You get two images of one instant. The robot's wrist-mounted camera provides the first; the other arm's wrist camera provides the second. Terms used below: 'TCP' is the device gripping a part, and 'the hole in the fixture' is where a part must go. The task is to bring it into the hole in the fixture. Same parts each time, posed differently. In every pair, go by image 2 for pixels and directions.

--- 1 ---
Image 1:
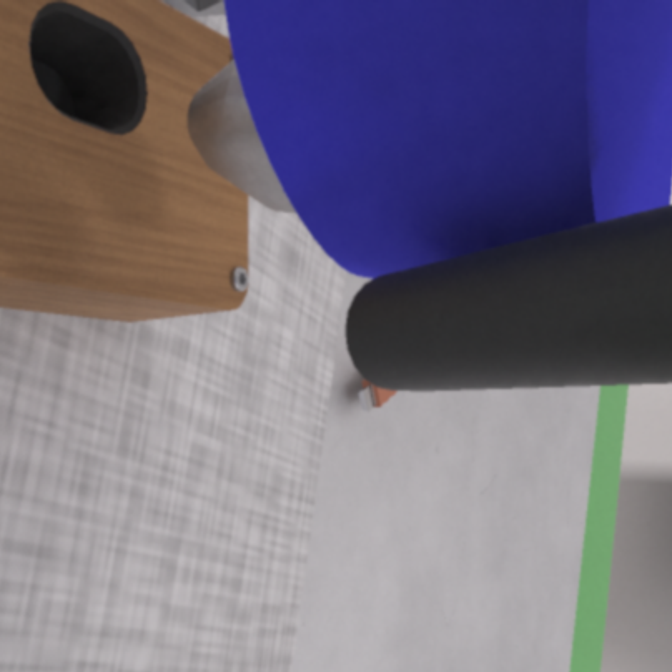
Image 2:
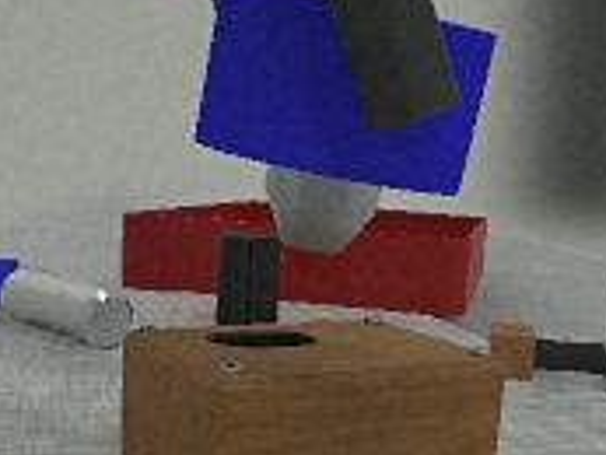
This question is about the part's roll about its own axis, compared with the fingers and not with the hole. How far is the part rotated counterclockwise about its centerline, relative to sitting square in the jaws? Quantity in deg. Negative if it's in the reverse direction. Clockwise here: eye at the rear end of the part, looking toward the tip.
-30
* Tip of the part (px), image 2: (310, 244)

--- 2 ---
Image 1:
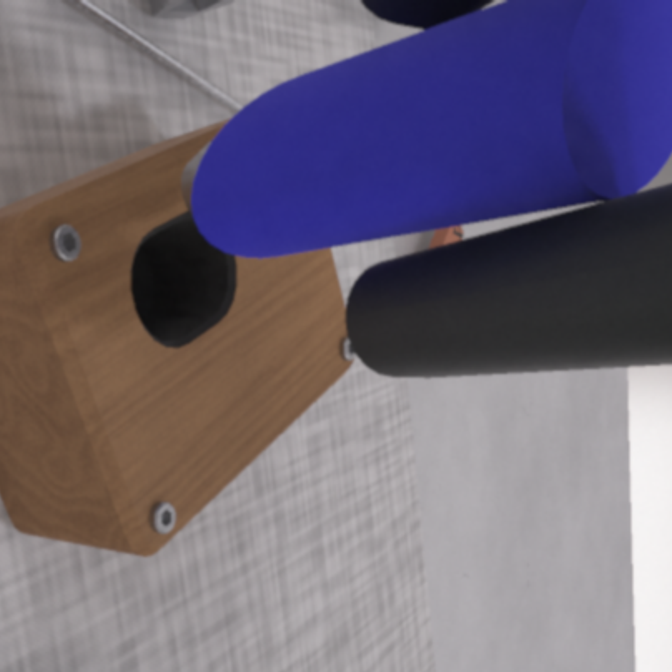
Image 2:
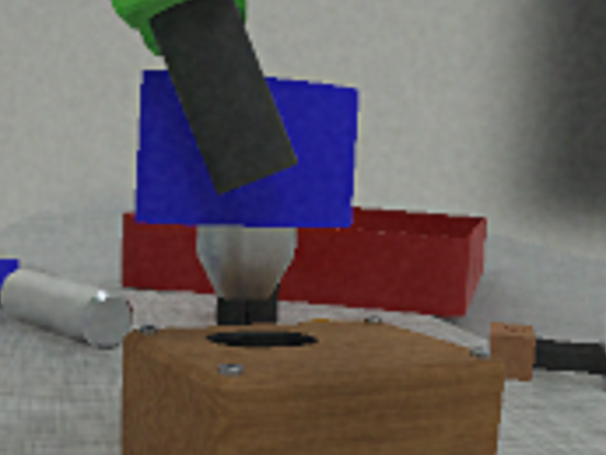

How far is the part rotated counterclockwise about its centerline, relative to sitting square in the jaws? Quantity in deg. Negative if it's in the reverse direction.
+25
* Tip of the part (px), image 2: (243, 296)

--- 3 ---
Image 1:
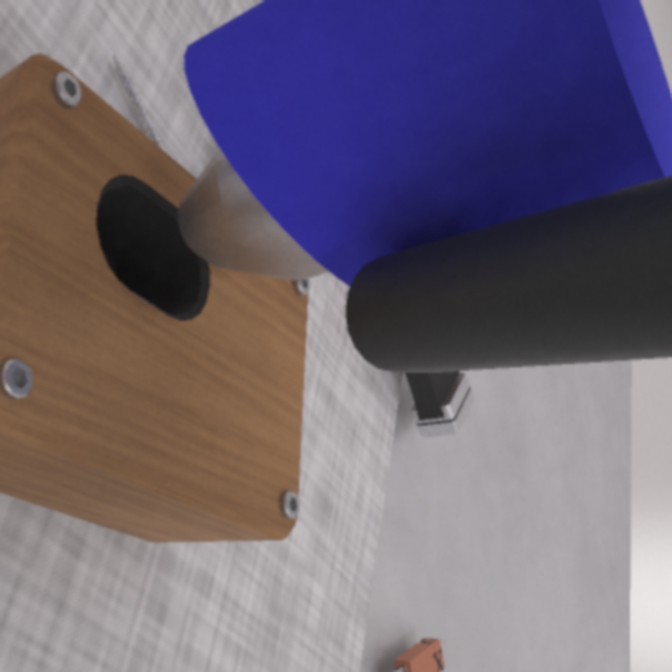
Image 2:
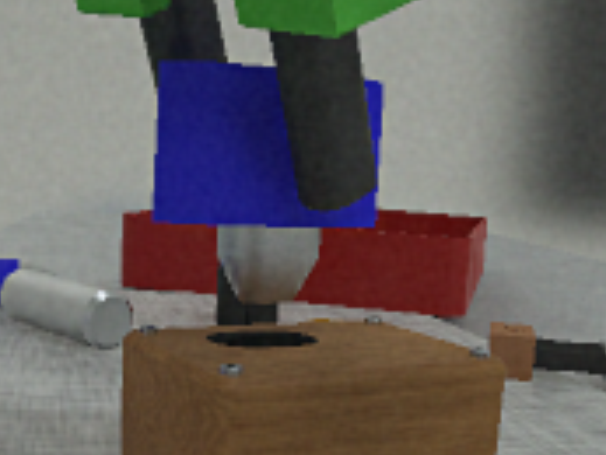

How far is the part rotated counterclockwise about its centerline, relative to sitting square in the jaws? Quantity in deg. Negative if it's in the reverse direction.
-19
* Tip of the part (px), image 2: (265, 300)
